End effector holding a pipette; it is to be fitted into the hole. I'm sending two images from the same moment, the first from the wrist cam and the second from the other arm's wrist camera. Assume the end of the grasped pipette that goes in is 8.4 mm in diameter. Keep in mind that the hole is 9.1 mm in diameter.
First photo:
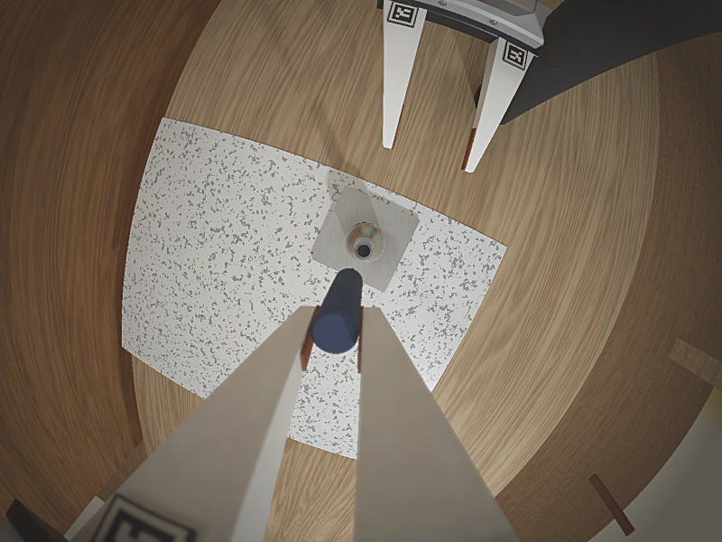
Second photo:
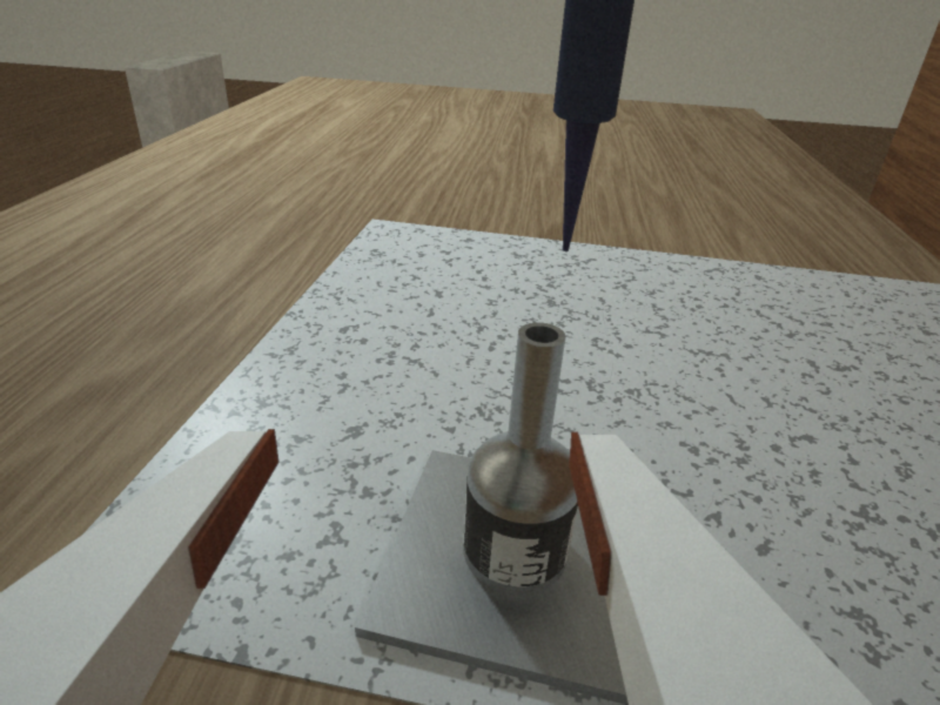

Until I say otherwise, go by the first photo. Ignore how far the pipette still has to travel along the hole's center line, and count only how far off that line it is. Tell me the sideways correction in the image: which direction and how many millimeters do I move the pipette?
Right, 7.1 mm
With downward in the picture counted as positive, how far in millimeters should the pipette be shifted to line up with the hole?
-8.8 mm
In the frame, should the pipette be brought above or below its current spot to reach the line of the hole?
Above
